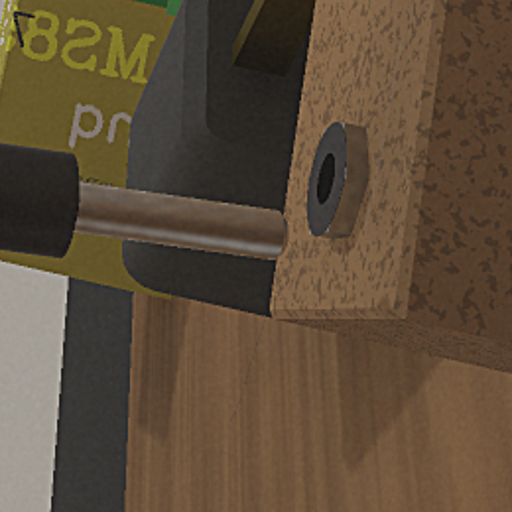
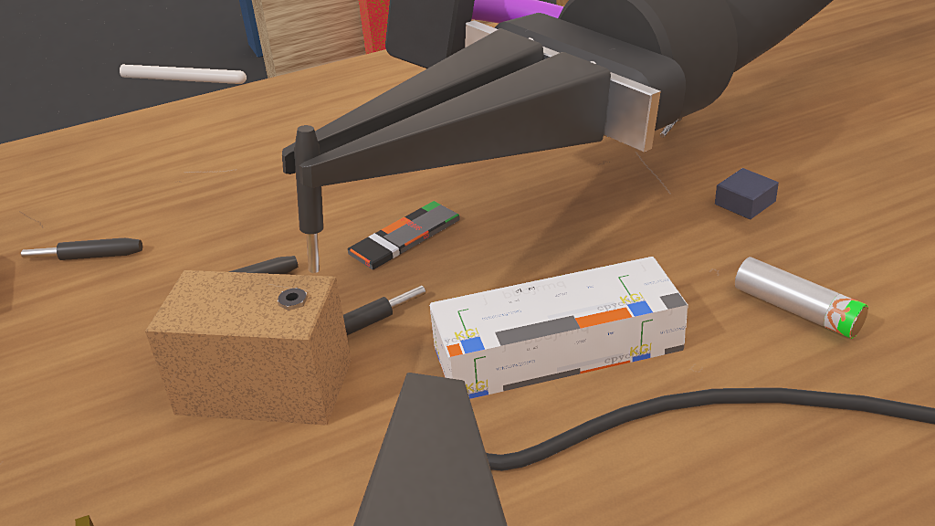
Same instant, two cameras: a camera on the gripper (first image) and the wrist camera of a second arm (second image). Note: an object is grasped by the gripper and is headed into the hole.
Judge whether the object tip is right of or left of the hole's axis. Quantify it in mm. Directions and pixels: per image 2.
9.5 mm right

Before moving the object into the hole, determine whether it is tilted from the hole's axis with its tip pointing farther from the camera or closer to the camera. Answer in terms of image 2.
Closer

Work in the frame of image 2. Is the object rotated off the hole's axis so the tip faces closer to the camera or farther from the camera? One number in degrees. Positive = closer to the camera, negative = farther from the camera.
+2

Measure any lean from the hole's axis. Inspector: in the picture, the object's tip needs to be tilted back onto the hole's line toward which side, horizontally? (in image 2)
Right

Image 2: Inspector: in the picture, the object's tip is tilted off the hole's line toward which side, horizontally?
Left

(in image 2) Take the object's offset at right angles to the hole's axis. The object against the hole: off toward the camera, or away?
away
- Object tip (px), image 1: (282, 236)
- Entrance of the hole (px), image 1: (326, 178)
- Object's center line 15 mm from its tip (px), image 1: (101, 210)
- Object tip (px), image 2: (314, 271)
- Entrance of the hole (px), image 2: (292, 296)
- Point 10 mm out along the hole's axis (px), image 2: (287, 274)
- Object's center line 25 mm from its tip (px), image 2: (310, 210)
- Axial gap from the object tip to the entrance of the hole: 5.4 mm
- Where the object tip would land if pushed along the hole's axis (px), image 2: (316, 283)
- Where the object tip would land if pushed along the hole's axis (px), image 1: (347, 251)
